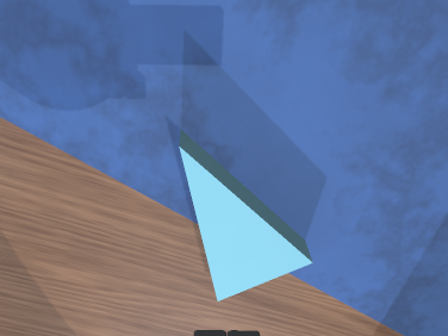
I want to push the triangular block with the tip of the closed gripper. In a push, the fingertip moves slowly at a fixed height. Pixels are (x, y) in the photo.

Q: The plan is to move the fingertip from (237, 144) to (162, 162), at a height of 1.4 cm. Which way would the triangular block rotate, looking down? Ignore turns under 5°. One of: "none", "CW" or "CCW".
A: CCW
